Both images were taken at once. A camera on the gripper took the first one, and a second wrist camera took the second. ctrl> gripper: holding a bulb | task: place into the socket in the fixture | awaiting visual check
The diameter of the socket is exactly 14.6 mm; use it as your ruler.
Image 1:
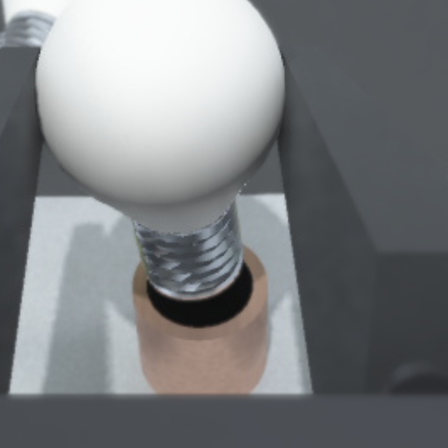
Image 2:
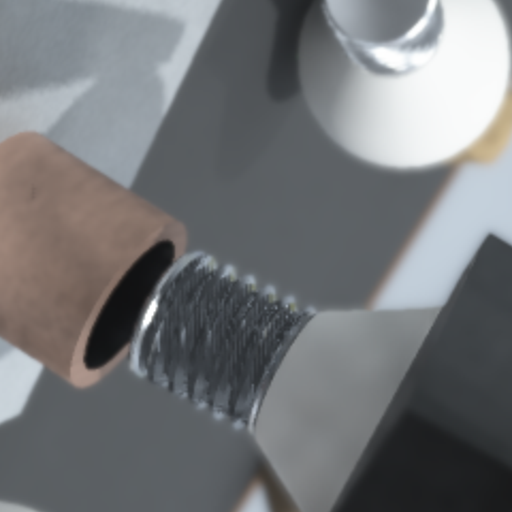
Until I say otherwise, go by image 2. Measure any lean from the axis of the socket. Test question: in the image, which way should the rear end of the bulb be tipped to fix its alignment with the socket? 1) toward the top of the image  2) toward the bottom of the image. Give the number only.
2
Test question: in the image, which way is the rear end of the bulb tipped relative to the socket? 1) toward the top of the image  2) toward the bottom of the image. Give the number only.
1
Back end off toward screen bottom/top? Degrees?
Toward screen top, 5°
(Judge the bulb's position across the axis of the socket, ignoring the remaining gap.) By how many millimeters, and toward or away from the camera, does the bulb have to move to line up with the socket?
1.4 mm toward the camera.
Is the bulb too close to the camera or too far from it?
Too far
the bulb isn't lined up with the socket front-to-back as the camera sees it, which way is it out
back, away from the camera
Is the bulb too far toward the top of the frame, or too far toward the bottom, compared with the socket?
Too far toward the top
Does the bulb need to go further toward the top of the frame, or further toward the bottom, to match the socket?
Further toward the bottom
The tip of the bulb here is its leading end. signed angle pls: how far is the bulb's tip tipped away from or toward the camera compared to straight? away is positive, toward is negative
+2°
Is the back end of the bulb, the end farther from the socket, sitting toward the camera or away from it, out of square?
Toward the camera
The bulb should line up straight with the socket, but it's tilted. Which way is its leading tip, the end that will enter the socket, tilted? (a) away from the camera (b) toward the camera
a
